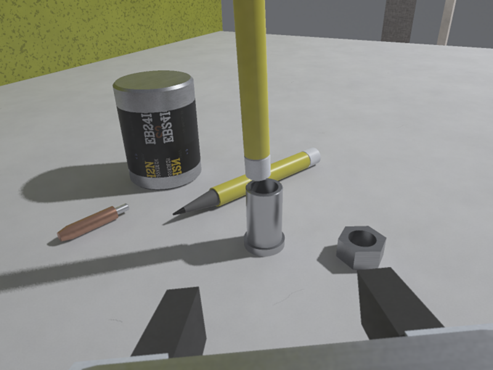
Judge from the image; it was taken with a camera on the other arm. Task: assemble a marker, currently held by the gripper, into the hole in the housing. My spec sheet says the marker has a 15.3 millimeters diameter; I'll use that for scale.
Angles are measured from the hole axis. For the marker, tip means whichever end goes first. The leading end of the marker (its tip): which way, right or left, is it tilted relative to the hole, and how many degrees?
Right, 2.1°
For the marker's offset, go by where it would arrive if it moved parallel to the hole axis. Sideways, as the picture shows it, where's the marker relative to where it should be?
Too far left
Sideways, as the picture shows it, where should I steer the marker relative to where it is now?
Further right
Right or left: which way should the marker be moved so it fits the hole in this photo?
right
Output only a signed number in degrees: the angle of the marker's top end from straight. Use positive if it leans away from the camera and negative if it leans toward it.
-2.2
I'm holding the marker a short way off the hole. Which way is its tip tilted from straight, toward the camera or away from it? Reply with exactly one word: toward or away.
away
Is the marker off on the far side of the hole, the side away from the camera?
Yes
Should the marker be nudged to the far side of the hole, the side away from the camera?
No
